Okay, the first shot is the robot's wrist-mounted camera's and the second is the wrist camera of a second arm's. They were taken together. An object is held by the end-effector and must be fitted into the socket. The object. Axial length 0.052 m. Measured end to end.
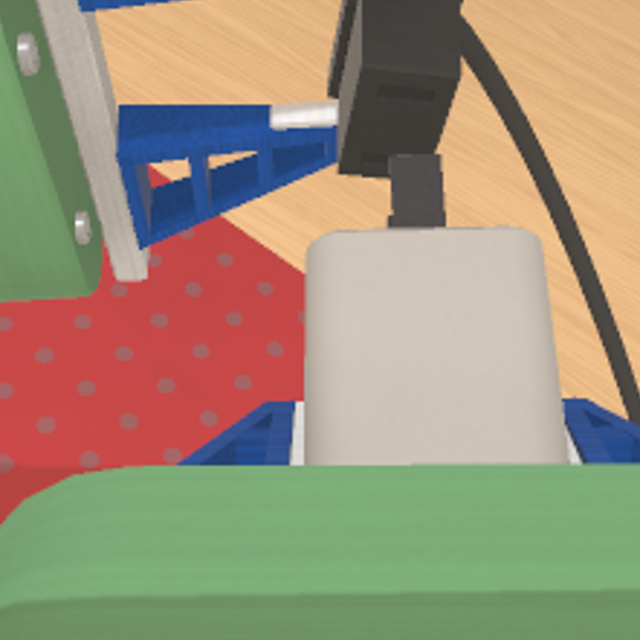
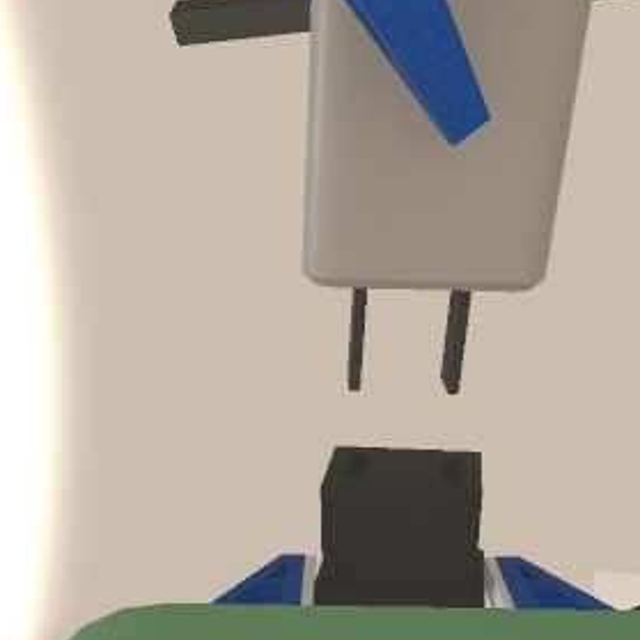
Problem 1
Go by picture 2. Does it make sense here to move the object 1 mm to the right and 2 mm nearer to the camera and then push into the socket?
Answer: Not yet. Tilt the object's rear end 4° to the left, pivoting on its leading end. Twist it 10° clockwise, as seen from its rear end. Then make that move, and slide it straight in.
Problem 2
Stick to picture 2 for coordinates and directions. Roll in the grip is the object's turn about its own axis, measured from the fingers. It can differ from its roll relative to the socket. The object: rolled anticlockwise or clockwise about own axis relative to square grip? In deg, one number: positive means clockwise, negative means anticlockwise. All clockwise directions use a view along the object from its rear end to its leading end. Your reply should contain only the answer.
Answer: 0
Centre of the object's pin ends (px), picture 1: (412, 187)
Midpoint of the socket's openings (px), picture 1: (395, 129)
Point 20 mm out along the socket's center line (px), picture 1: (398, 244)
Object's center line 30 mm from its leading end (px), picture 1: (423, 394)
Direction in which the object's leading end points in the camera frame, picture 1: [0.03, -0.87, 0.48]
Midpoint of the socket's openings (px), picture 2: (403, 466)
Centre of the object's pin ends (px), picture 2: (401, 386)
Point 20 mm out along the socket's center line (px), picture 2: (407, 323)
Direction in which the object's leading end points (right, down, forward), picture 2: [-0.01, 0.89, 0.45]
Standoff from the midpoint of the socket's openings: 11 mm
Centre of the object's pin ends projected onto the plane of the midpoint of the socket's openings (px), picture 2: (398, 460)
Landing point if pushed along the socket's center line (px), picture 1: (410, 126)
